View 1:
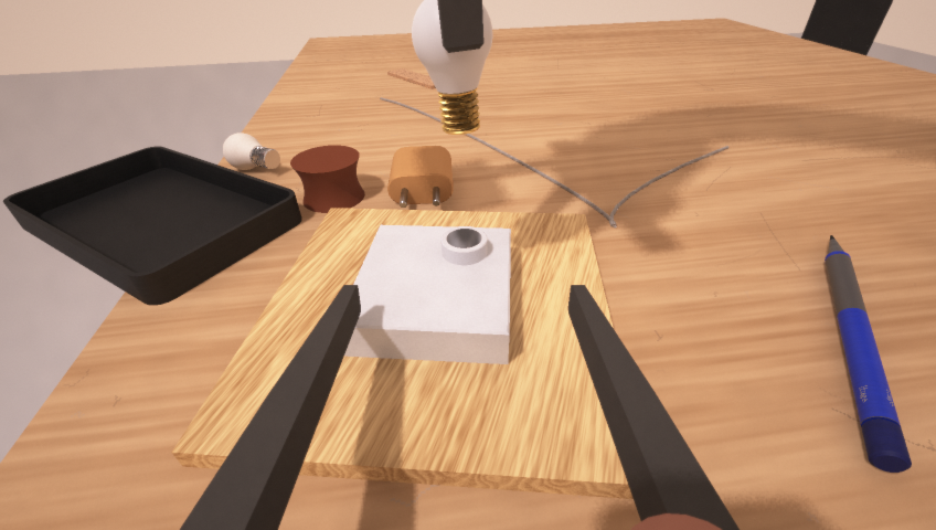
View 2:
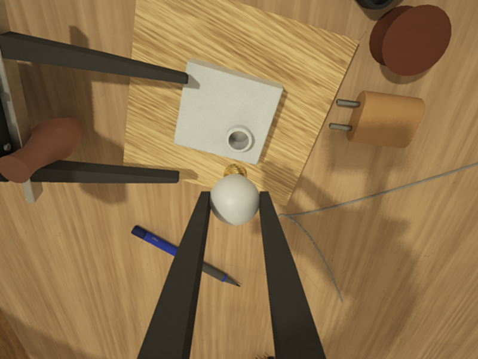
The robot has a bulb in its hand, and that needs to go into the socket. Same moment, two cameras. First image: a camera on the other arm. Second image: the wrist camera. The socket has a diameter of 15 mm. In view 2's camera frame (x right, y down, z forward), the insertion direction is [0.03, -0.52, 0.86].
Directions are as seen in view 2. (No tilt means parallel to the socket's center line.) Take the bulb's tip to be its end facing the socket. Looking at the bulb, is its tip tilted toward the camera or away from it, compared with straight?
away
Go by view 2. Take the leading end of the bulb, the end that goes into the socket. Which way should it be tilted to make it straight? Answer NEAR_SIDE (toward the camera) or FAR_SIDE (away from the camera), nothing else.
NEAR_SIDE
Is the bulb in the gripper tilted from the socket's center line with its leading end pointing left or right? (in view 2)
Left
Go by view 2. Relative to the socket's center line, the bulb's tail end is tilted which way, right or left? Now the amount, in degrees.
Right, 2°
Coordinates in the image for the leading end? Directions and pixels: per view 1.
(461,128)
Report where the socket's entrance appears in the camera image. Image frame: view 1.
(464,238)
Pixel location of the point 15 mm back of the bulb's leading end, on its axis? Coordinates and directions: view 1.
(457,84)
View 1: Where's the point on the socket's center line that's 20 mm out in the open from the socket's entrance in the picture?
(462,195)
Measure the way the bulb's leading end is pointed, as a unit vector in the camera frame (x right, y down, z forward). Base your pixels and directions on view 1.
[0.09, 0.81, 0.59]
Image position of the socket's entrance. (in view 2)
(238,140)
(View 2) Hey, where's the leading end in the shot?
(235,173)
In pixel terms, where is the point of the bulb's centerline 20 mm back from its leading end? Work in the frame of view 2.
(235,190)
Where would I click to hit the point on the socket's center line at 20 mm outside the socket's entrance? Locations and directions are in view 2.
(237,152)
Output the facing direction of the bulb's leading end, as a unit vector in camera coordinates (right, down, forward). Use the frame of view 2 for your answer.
[0.00, -0.46, 0.89]
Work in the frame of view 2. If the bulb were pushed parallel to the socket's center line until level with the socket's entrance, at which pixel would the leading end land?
(238,140)
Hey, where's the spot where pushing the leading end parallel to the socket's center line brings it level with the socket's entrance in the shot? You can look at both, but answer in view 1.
(464,238)
